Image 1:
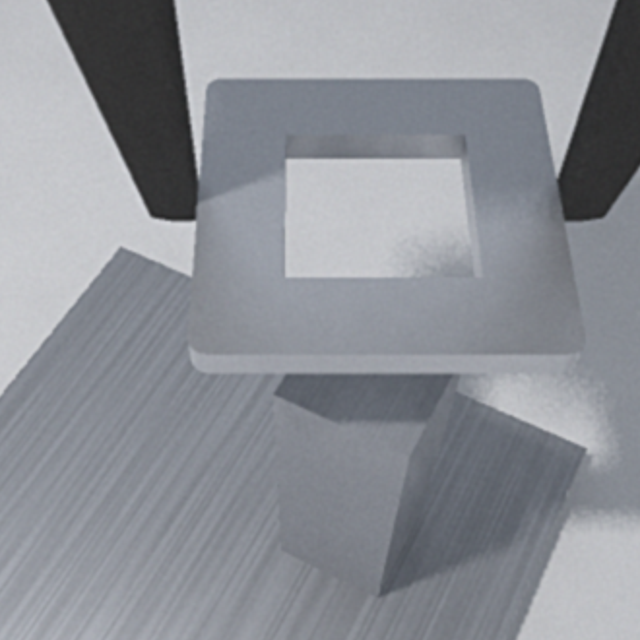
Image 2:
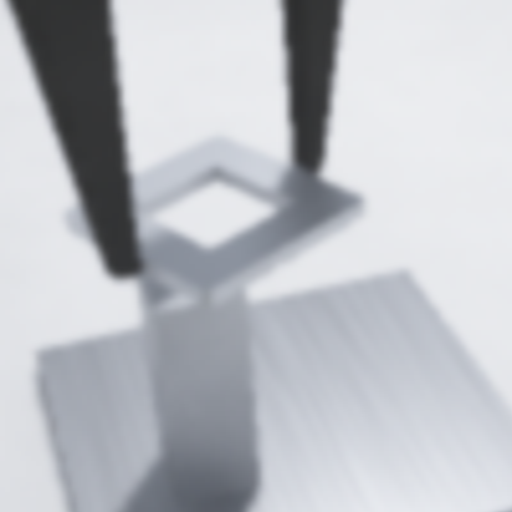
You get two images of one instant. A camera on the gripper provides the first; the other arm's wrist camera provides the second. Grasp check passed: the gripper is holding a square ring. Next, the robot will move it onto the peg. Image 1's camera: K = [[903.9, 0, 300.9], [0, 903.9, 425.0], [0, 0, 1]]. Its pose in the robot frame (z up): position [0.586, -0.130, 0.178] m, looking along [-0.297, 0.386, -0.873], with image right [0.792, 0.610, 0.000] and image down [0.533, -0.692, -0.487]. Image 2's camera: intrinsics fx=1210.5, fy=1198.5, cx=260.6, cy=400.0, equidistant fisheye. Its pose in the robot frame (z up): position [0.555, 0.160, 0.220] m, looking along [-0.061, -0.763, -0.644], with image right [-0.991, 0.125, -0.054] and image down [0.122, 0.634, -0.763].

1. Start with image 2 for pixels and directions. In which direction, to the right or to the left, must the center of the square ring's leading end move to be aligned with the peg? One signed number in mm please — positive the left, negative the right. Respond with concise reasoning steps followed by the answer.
Lower end at (214, 221), peg at (188, 277)
Gap along the axis ≈ 18.8 mm
Pushed straight on, it lands at (221, 293)
Its miss has a component of 30.6 px to the right
Scale that way ≈ 4.47 px/mm
Offset = 30.6 / 4.47 = 6.8 mm
So: 6.8
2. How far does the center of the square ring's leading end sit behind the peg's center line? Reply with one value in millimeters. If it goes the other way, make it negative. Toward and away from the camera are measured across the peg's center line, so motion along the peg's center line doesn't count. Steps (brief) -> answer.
Image 2: lower end at (214, 221), peg at (188, 277)
Image 1: lower end at (376, 225), peg at (373, 368)
Let g be the gap along the axis, d the offset away from image 2's camera, and s the offset to the right in image 2
s ≈ 6.9 mm
In image 2 it looks 11.2 mm out along the axis: 0.83 g + 0.56 d - 0.01 s = 11.2
In image 1 it looks 18.7 mm out along the axis: 0.55 g - 0.72 d + 0.43 s = 18.7
Solving: g = 18.7 mm, d = -7.6 mm
So: -7.6
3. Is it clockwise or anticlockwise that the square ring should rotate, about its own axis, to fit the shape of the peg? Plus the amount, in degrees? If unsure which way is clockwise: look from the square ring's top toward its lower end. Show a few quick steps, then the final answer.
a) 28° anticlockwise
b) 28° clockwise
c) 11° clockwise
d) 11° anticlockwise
Across its lower end, its midline runs from (130, 268) to (290, 180)
Matched to the peg, that would run from (107, 244) to (318, 200)
So it's rolled about 28° anticlockwise
So: b
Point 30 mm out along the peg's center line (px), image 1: (390, 227)
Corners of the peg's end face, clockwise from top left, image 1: (340, 288), (469, 342), (409, 456), (272, 394)
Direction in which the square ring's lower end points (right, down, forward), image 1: [0.00, 0.49, 0.87]
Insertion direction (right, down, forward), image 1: [0.00, 0.49, 0.87]
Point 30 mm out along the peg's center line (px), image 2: (176, 162)
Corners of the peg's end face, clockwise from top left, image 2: (133, 262), (221, 244), (247, 292), (153, 312)
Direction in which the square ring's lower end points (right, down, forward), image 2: [0.05, 0.76, 0.64]
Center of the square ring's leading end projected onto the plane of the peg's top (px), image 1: (367, 310)
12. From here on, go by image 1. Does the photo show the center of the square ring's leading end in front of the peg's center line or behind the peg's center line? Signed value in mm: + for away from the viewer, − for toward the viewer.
10.2
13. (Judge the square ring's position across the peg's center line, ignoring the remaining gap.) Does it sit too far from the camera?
Yes.
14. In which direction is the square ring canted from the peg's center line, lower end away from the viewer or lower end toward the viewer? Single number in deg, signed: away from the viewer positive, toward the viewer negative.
0
